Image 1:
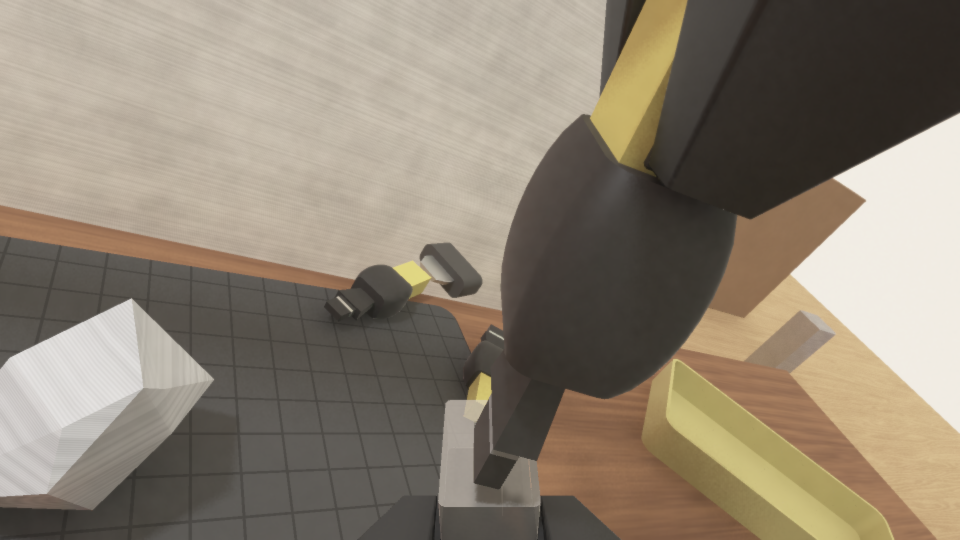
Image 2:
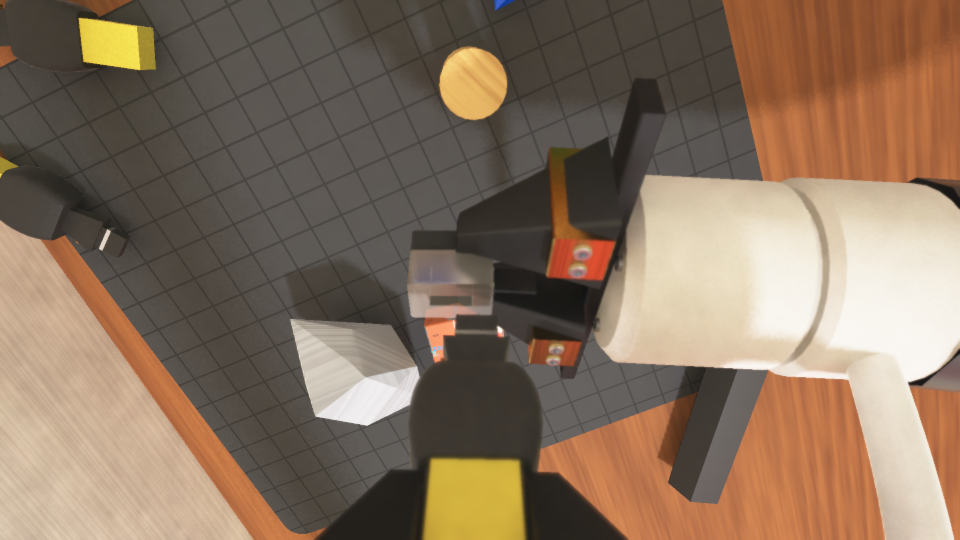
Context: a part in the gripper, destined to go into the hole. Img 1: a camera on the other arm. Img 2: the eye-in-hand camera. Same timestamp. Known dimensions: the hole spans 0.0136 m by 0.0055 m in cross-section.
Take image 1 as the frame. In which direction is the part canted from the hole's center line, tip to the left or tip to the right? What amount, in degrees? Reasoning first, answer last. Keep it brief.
Tip at x=485, y=458
50 mm back along its center line: x=614, y=225
If it were straight, that would be at x=486, y=207
The difference has a component of 130.1 px to the right
At about 7.33 px/mm, that's 130.1 / 7.33 = 17.7 mm
Its rear end leans asin(17.7 / 50) = 21° that way, so its tip points to the left
Answer: Left, 21°

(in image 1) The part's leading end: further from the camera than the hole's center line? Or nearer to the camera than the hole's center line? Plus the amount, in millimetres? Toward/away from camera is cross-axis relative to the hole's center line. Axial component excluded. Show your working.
Image 1: tip at x=485, y=458, hole at x=488, y=447
Image 2: tip at x=476, y=320, hole at x=450, y=301
Let g be the gap along the axis, d the offset away from image 1's camera, and s the offset to the right in image 1
s ≈ -0.6 mm
In image 1 it looks -1.8 mm out along the axis: 0.65 g + 0.76 d = -1.8
In image 2 it looks 8.1 mm across the axis (right is positive): -1.0 d - 0.01 s = 8.1
Solving: g = 6.7 mm, d = -8.1 mm
Answer: Nearer, 8.1 mm

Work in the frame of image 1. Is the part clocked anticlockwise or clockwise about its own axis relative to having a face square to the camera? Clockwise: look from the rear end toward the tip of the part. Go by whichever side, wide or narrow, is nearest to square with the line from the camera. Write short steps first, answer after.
Across its tip, its midline runs from x=473, y=455 to x=497, y=461
Square to the camera, that would run from x=474, y=451 to x=496, y=464
So it's rolled about 23° anticlockwise
Answer: Anticlockwise

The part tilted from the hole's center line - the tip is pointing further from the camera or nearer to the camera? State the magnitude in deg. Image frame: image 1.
Nearer, 2°
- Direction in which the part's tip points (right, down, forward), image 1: [-0.36, 0.81, 0.47]
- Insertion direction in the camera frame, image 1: [0.00, 0.85, 0.53]
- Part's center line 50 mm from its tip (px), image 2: x=474, y=444
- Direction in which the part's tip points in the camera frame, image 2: [0.00, -0.52, 0.86]
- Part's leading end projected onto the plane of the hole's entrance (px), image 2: x=476, y=303
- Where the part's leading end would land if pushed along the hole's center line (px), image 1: x=485, y=482

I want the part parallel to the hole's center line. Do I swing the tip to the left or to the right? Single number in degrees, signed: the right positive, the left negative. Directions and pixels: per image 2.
-1
